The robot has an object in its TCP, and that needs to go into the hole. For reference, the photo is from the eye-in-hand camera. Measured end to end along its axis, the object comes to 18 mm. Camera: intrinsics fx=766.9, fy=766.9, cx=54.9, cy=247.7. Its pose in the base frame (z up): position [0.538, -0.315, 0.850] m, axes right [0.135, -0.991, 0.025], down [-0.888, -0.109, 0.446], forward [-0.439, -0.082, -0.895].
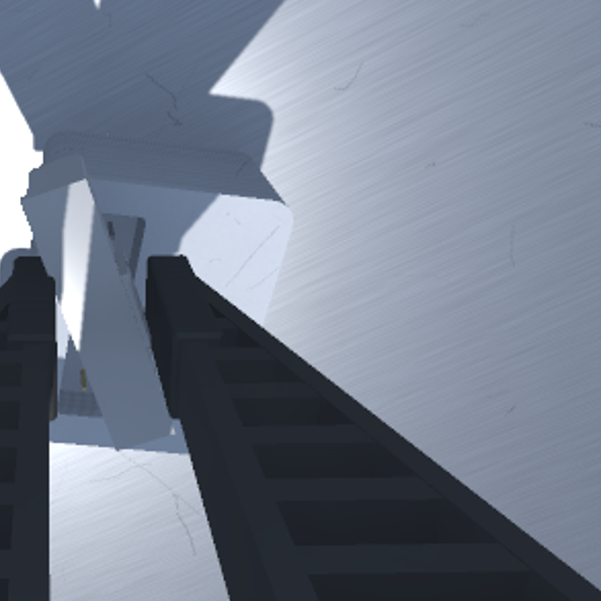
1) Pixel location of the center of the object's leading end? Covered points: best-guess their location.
(94, 274)
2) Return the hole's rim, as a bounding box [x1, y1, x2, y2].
[55, 211, 147, 418]
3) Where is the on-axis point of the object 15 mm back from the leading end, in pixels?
(100, 315)
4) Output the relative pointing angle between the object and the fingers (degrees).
0°
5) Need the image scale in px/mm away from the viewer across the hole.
5.1
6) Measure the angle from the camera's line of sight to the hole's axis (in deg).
32°
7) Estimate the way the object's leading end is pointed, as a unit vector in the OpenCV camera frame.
[-0.01, -0.35, 0.93]
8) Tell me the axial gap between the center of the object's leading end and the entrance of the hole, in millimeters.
2 mm
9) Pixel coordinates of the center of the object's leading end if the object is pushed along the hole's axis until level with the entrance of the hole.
(93, 268)
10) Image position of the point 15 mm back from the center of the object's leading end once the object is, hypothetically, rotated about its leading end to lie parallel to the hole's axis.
(102, 325)
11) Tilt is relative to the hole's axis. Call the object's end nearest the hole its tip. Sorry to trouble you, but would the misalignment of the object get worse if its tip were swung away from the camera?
Yes
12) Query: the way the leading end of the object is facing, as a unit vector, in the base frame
[-0.10, -0.03, -0.99]
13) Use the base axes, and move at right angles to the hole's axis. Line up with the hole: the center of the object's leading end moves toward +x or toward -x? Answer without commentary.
-x
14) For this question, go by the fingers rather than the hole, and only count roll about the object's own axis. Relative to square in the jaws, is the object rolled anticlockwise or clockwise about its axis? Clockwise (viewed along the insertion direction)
Anticlockwise
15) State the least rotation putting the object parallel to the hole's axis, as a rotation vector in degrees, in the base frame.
[2, -6, 0]
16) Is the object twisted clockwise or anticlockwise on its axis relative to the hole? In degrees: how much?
Anticlockwise, 27°
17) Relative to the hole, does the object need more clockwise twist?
Yes.
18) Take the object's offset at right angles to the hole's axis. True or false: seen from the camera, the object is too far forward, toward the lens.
True
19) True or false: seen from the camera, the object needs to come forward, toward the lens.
False
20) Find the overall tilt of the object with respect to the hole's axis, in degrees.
6°
